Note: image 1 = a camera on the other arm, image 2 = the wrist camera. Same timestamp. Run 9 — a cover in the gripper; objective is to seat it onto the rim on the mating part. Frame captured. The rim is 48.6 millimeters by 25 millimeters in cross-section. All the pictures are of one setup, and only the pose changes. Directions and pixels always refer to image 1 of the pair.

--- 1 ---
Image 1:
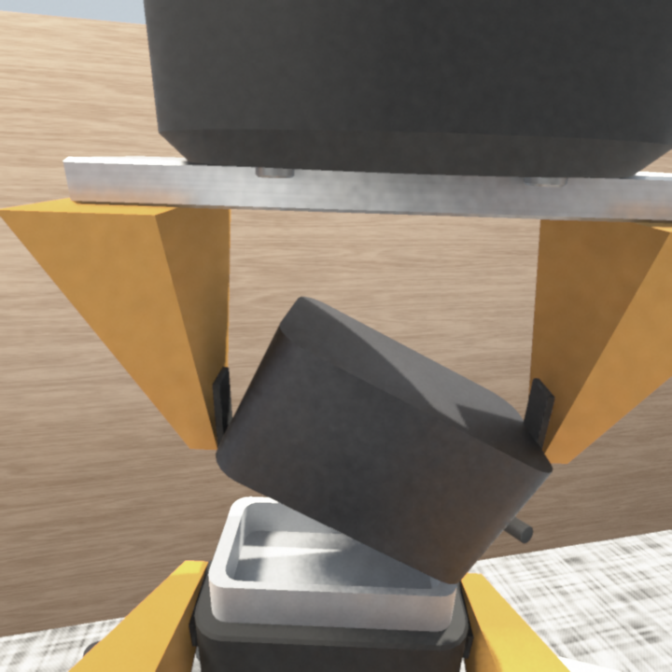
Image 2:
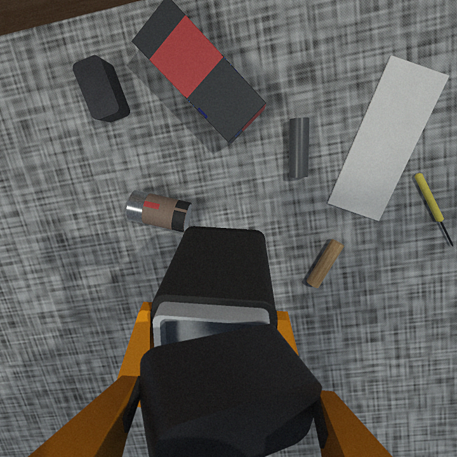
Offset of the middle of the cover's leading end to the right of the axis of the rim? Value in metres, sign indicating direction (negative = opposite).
0.002
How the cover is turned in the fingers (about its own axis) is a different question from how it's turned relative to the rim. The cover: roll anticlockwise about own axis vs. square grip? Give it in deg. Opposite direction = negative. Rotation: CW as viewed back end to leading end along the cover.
-4
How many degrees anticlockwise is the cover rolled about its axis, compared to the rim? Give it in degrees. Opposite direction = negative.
-4
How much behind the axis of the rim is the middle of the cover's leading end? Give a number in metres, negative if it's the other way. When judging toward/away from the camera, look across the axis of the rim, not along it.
0.002
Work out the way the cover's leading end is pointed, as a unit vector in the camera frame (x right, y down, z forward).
[-0.46, 0.83, 0.32]
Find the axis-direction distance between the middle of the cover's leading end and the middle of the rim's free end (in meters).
0.013 m

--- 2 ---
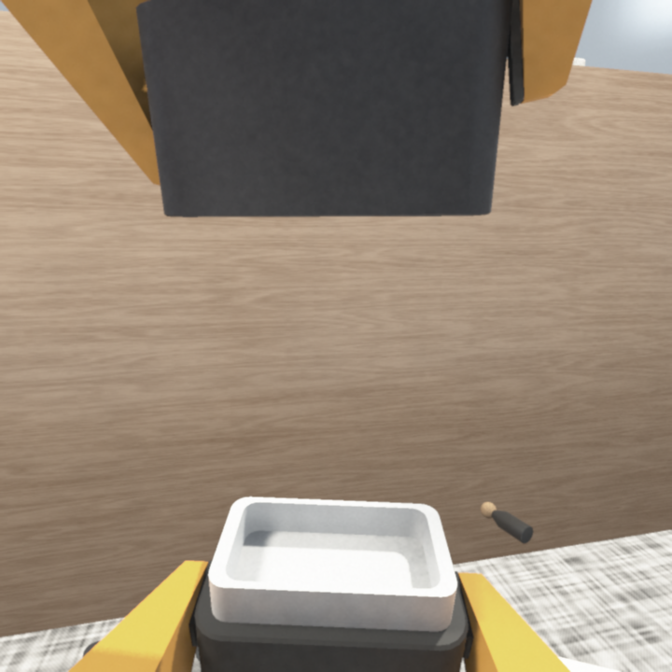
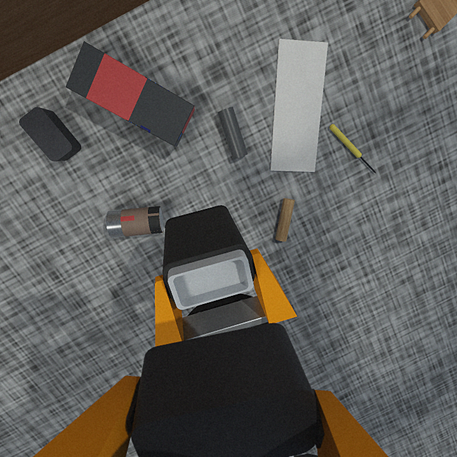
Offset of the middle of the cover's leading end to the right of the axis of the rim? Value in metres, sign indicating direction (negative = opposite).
-0.003
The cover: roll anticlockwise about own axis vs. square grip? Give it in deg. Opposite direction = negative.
11
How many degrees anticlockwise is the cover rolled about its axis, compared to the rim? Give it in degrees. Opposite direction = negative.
-4
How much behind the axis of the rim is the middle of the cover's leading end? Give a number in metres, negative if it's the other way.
0.009
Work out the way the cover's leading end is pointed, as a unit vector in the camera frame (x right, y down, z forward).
[0.01, 0.94, 0.33]
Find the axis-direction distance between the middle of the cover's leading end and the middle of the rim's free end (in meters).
0.068 m

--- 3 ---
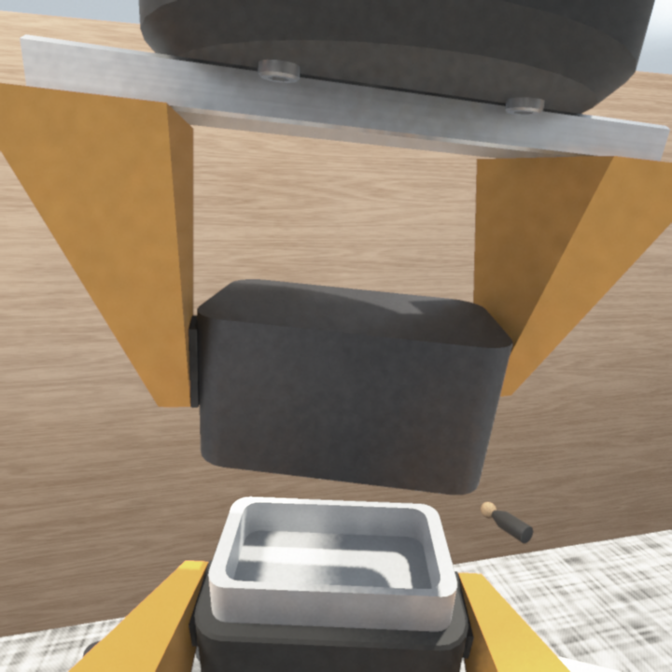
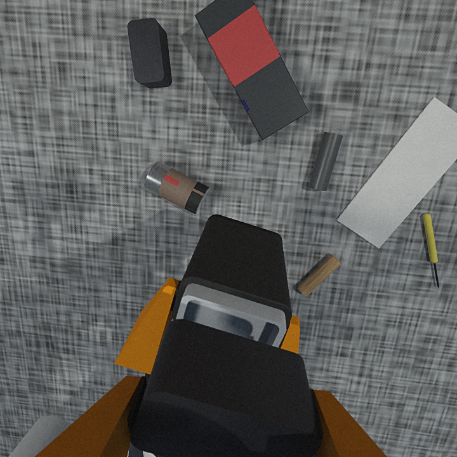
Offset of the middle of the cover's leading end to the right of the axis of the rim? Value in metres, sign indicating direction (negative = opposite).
0.001
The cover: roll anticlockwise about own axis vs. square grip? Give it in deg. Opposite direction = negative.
-17
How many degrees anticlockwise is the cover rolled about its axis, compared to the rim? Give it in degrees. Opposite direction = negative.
-3
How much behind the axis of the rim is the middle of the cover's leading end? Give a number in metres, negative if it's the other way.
0.005
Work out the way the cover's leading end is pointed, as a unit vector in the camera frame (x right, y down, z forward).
[-0.09, 0.94, 0.34]
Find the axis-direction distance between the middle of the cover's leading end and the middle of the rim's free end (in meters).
0.022 m

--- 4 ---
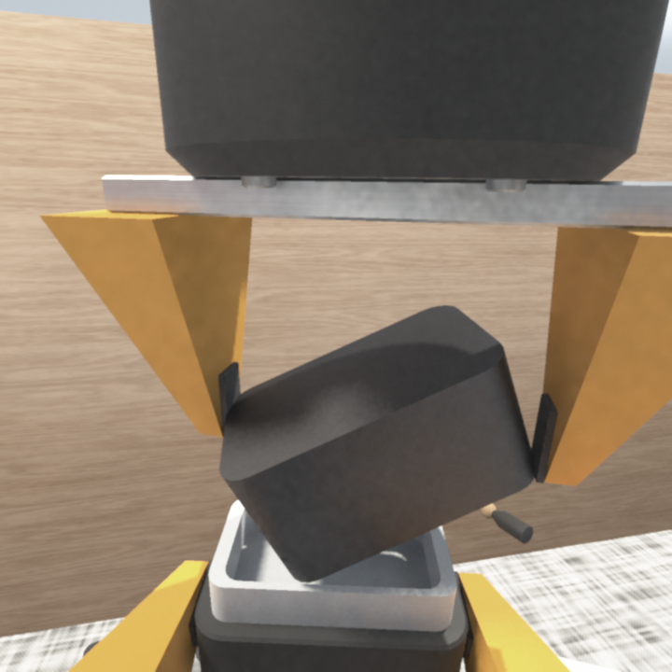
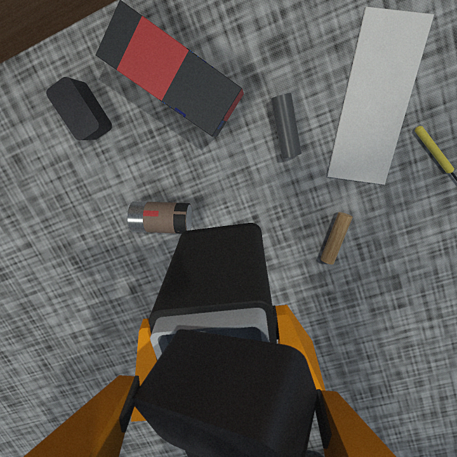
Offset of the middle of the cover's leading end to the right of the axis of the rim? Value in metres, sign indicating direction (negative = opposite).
0.013
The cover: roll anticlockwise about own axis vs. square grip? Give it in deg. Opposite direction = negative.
23
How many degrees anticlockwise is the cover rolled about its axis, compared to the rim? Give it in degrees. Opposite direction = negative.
10
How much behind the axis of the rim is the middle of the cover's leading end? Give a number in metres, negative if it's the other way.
0.006
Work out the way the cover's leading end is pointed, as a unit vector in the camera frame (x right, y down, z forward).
[0.38, 0.83, 0.42]
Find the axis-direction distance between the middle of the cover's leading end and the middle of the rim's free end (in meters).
0.012 m

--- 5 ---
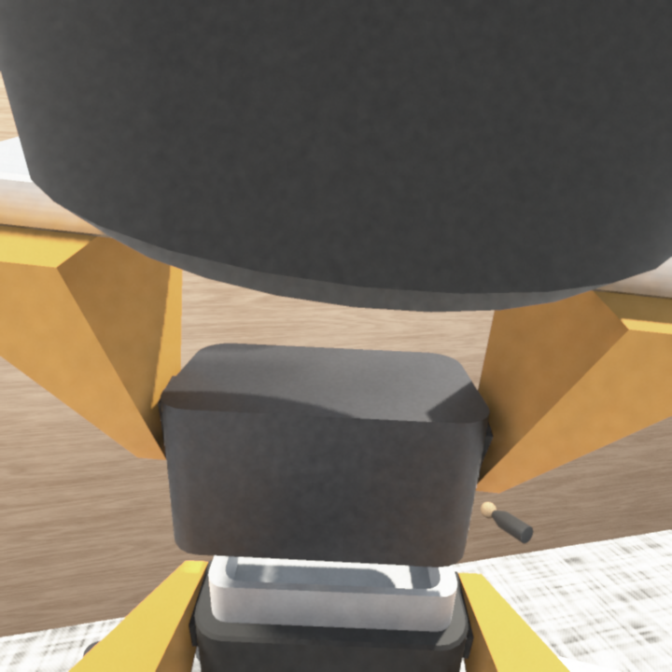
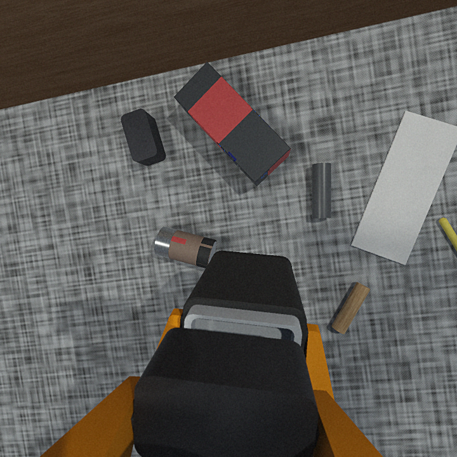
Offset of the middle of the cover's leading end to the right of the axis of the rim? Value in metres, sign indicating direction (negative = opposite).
-0.003
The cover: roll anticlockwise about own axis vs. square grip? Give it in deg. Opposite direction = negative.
-1
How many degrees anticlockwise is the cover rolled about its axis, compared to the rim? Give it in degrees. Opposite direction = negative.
0
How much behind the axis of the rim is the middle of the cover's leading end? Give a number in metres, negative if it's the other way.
-0.002
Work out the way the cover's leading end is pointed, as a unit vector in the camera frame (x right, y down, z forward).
[-0.04, 0.94, 0.33]
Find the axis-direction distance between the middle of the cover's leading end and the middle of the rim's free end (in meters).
0.011 m

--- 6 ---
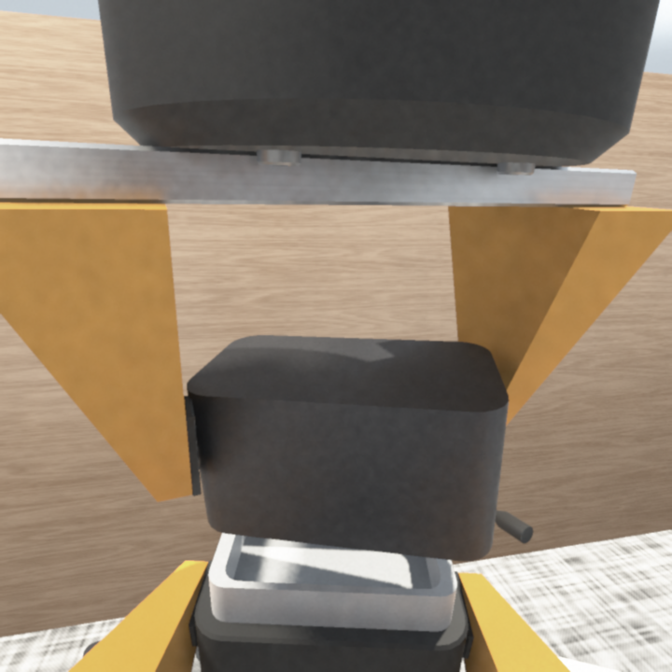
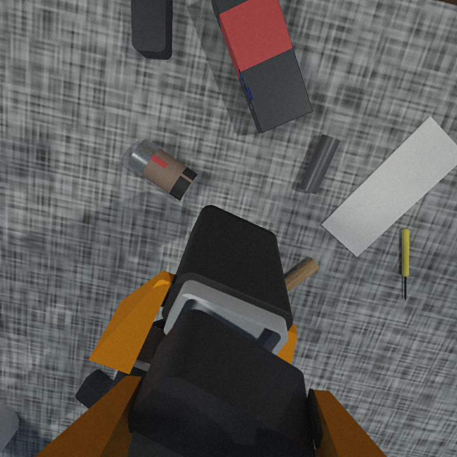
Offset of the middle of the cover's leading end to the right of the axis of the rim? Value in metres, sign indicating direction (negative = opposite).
0.003
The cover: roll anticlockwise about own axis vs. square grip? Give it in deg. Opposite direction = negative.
-32
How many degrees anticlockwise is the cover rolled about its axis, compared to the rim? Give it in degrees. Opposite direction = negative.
-9
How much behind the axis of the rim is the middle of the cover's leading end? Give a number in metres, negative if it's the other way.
0.000
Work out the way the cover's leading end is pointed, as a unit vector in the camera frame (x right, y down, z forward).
[0.03, 0.94, 0.34]
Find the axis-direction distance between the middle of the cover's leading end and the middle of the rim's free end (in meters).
0.013 m
